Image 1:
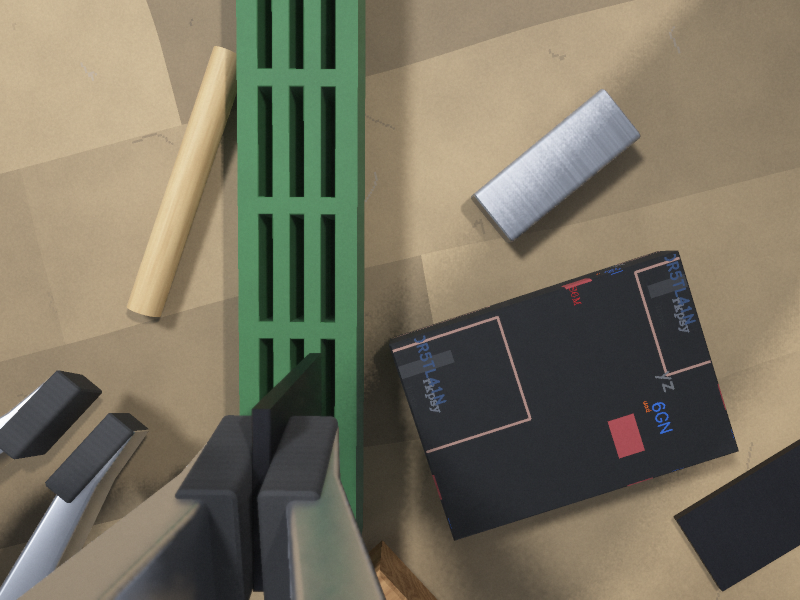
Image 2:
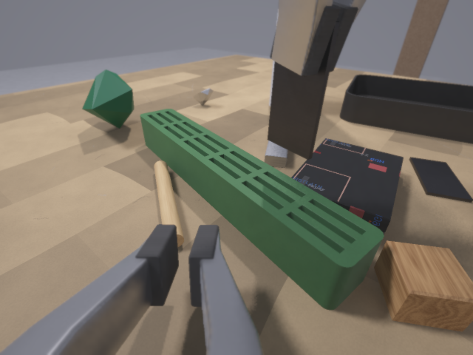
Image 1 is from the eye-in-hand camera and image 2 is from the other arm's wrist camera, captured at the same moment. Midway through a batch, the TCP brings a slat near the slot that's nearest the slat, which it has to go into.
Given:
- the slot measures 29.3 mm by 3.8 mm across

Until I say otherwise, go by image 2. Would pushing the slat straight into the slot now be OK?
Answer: Yes. It's lined up and straight, so slide it straight in.
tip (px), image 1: (315, 410)
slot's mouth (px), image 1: (327, 392)
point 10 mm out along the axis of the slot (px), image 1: (322, 400)
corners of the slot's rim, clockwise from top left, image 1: (320, 339), (334, 339), (334, 444), (320, 444)
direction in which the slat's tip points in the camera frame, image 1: [0.01, -0.06, 1.00]
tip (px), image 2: (288, 148)
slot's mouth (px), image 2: (283, 183)
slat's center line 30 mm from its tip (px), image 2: (296, 89)
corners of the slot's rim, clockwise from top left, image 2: (263, 173), (267, 171), (306, 194), (301, 197)
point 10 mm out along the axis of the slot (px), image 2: (285, 168)
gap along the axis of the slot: 21.8 mm
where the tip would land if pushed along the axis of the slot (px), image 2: (283, 183)
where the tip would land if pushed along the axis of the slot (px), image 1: (327, 392)
